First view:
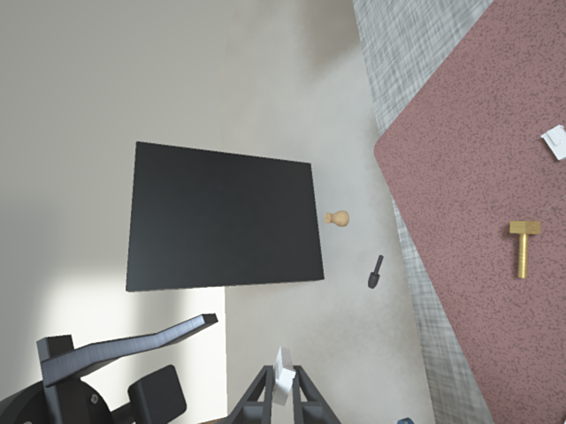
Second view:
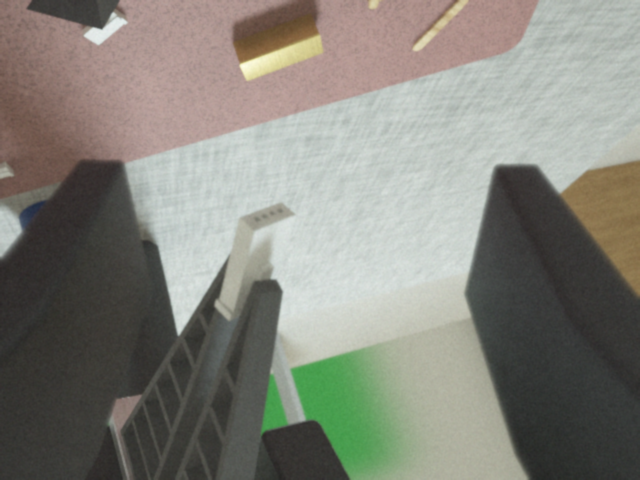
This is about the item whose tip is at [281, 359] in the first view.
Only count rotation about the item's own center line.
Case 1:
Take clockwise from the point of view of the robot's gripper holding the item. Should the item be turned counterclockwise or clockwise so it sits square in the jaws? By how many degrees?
19° counterclockwise
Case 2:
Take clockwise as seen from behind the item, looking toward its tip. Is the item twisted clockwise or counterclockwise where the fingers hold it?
clockwise
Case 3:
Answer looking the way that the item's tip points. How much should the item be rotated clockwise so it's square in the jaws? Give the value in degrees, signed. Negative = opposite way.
-19
